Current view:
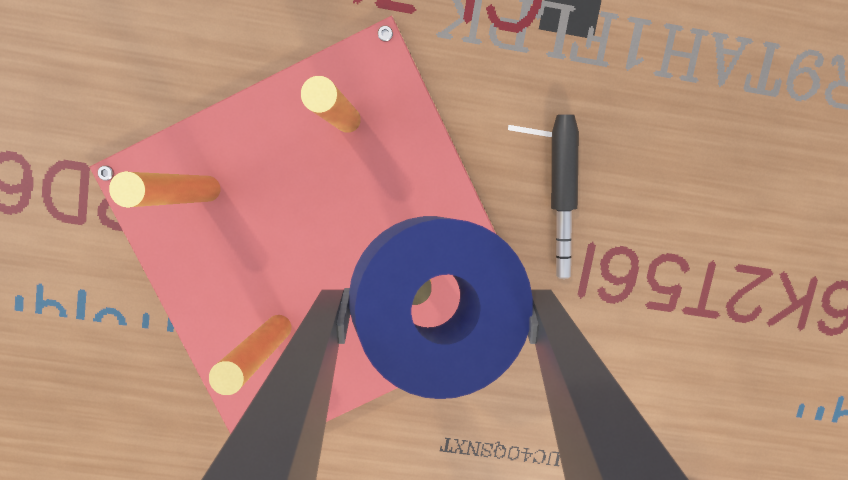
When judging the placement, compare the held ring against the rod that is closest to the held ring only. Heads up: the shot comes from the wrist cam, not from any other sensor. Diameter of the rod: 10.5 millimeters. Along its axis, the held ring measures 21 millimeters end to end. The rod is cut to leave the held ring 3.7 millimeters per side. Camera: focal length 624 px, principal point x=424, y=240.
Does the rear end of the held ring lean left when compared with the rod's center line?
no

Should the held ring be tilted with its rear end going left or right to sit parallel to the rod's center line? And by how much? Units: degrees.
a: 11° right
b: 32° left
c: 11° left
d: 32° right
c

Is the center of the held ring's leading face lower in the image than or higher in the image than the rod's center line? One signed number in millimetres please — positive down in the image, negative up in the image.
1.5

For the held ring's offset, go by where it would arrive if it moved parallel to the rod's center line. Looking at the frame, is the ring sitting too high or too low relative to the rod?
Too low

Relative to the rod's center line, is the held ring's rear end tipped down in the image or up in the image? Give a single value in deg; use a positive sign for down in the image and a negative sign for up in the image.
-1

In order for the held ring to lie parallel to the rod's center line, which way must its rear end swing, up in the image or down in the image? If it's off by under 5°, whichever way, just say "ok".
ok
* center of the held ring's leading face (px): x=429, y=296
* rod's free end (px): x=414, y=287
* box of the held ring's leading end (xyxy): [349, 216, 506, 374]
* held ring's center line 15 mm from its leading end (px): x=441, y=305
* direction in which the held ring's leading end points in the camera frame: [-0.19, -0.07, 0.98]

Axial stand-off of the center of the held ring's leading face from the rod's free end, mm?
Can't tell exactly from nearly end-on: roughly 0 to 15 mm. A side view would settle it.
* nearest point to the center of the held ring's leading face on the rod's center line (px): x=413, y=291
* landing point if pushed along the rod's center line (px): x=429, y=292
